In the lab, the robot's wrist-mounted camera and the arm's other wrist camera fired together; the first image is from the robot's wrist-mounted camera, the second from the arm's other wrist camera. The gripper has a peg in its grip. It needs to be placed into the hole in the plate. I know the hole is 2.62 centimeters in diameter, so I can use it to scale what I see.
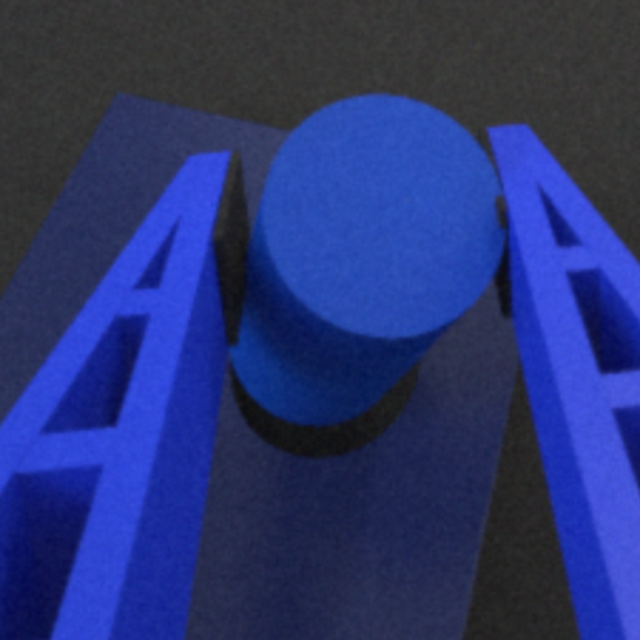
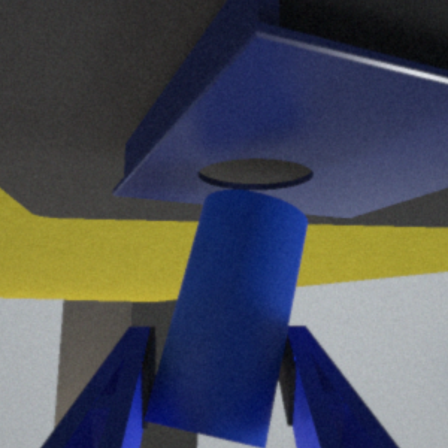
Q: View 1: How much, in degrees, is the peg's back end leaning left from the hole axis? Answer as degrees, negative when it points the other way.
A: -11

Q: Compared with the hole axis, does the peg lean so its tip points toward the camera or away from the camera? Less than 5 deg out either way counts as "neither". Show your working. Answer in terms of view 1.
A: Tip at (319, 326)
30 mm back along its center line: (358, 258)
If it were straight, that would be at (293, 217)
The difference has a component of 53.0 px toward the camera
At about 8.4 px/mm, that's 53.0 / 8.4 = 6.3 mm
Its back end leans asin(6.3 / 30) = 12° that way, so its tip points away from the camera
So: away
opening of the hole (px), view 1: (325, 354)
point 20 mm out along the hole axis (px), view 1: (310, 292)
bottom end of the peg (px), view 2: (255, 214)
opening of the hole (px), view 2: (255, 176)
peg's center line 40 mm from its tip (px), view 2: (212, 399)
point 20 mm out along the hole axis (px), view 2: (256, 264)
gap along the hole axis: 8.7 mm
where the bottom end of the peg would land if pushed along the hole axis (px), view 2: (255, 176)
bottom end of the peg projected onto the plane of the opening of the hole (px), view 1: (325, 352)

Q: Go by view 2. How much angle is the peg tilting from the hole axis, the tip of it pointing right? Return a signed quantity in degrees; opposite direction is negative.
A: 12

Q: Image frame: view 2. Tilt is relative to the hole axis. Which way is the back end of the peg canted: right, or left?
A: It's canted left.

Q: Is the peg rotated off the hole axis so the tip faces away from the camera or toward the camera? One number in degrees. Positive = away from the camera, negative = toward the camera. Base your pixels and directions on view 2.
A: 11

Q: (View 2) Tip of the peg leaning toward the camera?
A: No
